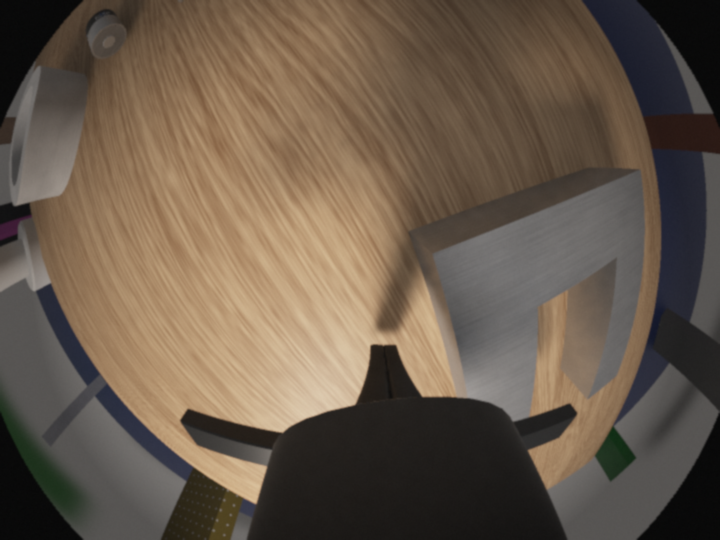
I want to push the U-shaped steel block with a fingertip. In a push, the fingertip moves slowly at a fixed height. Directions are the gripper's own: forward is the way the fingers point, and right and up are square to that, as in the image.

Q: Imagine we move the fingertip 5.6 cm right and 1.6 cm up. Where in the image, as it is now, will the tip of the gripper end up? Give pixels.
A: (509, 312)

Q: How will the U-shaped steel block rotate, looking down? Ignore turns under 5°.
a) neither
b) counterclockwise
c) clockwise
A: a
